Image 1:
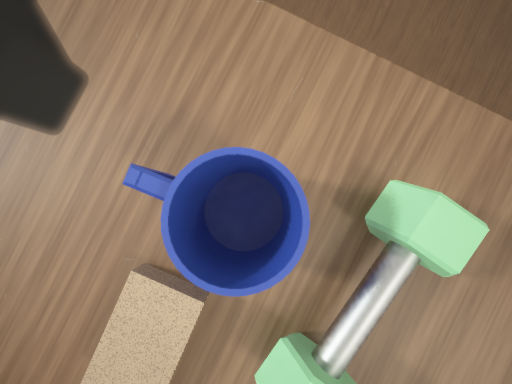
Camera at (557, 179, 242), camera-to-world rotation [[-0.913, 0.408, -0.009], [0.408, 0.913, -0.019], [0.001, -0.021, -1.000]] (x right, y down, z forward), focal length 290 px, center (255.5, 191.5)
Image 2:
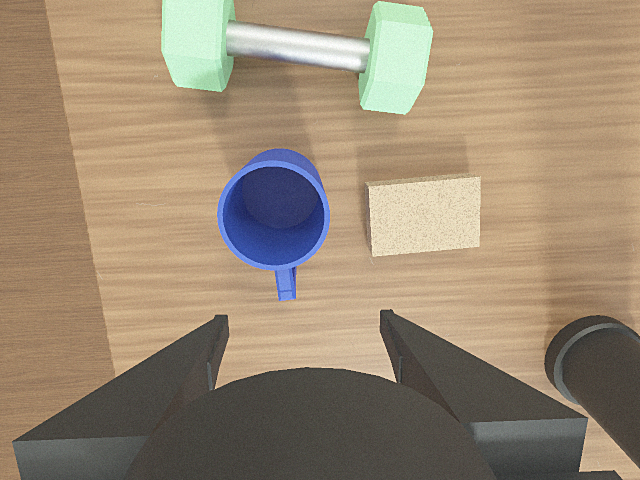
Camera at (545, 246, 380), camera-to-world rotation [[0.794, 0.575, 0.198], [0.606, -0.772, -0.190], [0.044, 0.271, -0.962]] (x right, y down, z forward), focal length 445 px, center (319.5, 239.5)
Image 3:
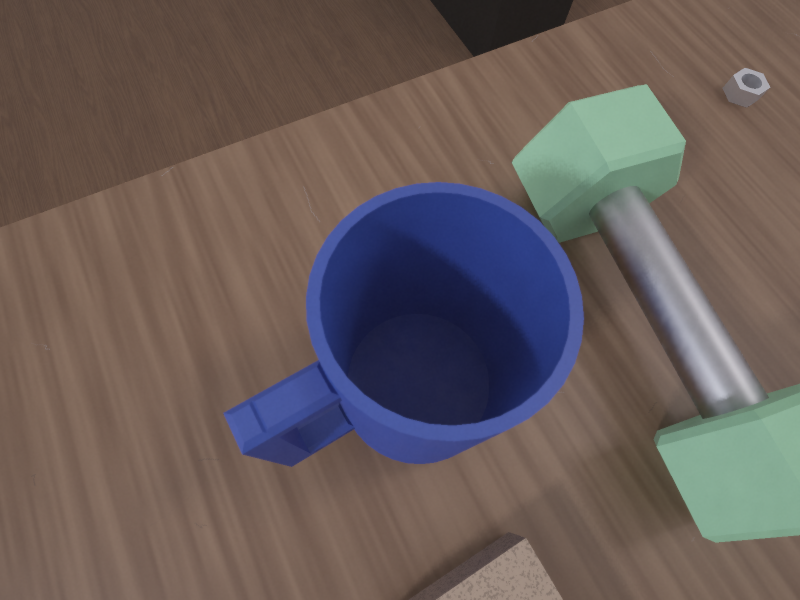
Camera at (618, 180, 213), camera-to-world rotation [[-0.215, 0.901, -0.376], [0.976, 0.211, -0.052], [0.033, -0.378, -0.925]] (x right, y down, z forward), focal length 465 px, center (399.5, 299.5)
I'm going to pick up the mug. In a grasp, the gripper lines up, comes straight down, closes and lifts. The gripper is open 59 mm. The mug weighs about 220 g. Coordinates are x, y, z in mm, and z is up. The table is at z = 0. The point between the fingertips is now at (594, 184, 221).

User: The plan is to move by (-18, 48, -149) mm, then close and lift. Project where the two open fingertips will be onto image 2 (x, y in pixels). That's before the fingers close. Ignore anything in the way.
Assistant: (279, 159) and (365, 158)

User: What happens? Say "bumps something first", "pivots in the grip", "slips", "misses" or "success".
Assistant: bumps something first

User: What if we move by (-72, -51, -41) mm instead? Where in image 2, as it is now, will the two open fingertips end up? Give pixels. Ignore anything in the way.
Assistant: (52, 282) and (180, 279)

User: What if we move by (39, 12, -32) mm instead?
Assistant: (323, 318) and (446, 314)

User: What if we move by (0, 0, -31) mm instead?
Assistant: (239, 294) and (368, 290)

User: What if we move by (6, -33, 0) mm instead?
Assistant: (195, 393) and (340, 388)

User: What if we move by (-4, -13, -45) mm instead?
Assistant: (219, 299) and (340, 295)

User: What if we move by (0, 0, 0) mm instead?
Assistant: (228, 325) and (379, 320)

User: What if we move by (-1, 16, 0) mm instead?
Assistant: (249, 292) and (402, 288)

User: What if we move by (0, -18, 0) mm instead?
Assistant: (203, 358) and (351, 353)
